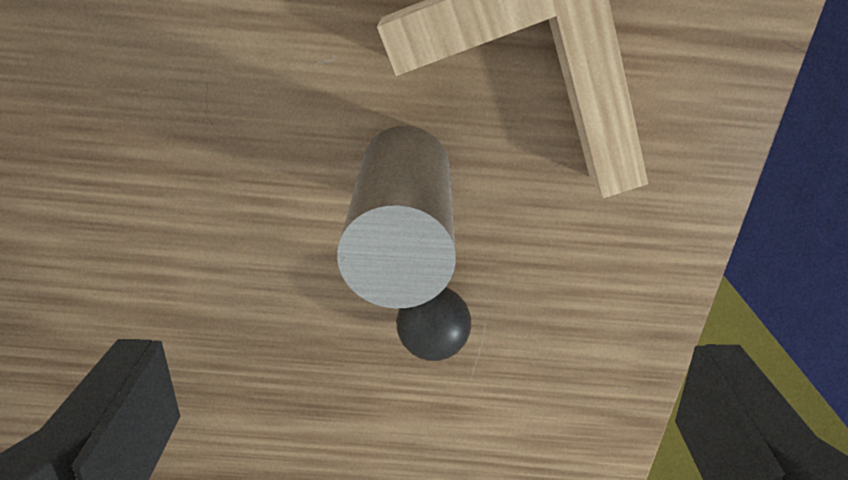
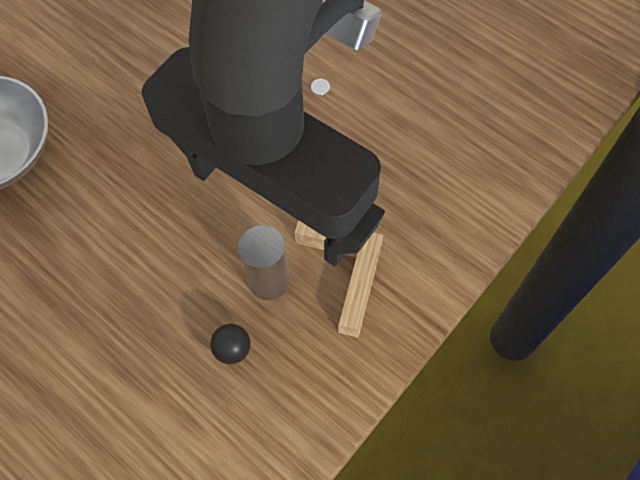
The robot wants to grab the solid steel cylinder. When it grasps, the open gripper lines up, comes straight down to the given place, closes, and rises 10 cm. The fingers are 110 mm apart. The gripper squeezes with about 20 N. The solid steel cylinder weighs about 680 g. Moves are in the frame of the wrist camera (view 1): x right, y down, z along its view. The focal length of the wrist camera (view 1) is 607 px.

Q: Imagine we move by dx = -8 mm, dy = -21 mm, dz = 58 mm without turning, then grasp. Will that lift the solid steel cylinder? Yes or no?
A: No

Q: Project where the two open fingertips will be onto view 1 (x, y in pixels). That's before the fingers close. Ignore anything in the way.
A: (223, 268) and (577, 271)

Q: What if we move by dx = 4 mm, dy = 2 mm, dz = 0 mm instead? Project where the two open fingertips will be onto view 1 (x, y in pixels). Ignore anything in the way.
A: (192, 388) and (703, 393)
